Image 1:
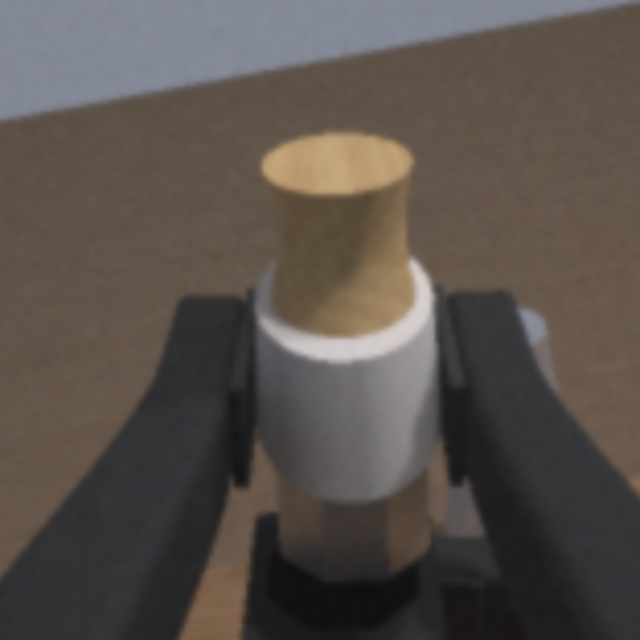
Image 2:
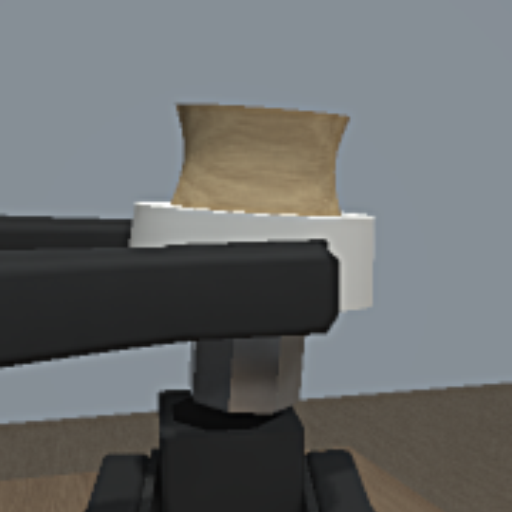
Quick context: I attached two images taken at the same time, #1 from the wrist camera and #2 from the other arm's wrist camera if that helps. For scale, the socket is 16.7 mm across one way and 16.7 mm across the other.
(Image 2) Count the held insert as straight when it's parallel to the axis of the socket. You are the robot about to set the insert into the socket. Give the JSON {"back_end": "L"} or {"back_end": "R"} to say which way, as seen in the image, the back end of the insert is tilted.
{"back_end": "R"}
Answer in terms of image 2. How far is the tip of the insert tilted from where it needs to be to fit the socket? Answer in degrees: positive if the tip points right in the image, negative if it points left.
-5°
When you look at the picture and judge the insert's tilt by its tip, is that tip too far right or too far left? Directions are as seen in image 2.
The tip is too far left.
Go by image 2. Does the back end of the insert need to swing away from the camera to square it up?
No
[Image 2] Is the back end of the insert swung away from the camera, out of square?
Yes
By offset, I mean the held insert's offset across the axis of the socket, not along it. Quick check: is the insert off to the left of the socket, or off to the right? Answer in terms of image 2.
It's off to the right.
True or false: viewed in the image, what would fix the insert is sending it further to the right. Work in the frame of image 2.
False
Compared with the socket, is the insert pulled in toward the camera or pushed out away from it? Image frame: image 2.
Pulled in
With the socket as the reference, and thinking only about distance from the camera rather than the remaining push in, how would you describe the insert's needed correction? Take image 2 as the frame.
Further from the camera
